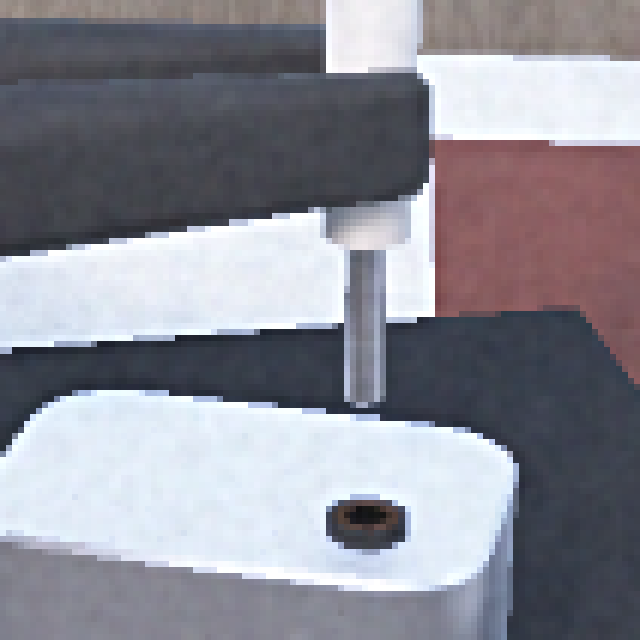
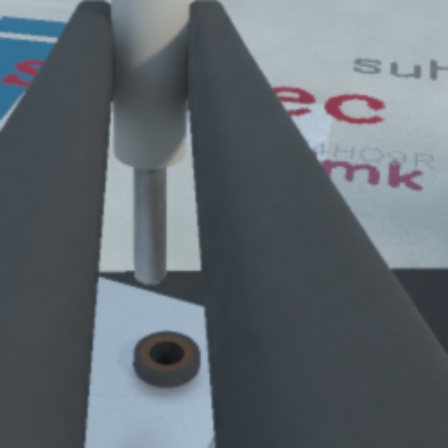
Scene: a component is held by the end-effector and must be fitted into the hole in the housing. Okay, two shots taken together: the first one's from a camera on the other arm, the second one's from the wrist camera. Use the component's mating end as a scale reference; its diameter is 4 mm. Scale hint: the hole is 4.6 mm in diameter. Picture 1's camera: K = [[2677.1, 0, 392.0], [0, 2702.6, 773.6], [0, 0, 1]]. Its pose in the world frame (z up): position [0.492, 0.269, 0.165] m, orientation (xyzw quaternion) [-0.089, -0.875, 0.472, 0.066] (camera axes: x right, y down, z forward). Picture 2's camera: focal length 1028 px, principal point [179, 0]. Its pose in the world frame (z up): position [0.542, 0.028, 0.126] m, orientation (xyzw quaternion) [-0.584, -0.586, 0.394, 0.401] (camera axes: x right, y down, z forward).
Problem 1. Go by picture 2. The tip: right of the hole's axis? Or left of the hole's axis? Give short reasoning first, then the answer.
Tip at [150, 277], hole at [166, 353]
Gap along the axis ≈ 12.0 mm
Pushed straight in, it lands at [150, 354]
Its miss has a component of 16.7 px left
Scale that way ≈ 7.79 px/mm
Offset = 16.7 / 7.79 = 2.1 mm
=> left
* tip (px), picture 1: [362, 401]
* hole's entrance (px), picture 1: [367, 516]
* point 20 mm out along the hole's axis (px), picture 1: [372, 336]
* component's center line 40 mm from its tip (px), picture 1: [373, 9]
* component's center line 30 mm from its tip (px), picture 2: [150, 57]
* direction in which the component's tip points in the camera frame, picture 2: [-0.01, 0.93, 0.37]
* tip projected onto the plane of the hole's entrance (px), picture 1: [359, 506]
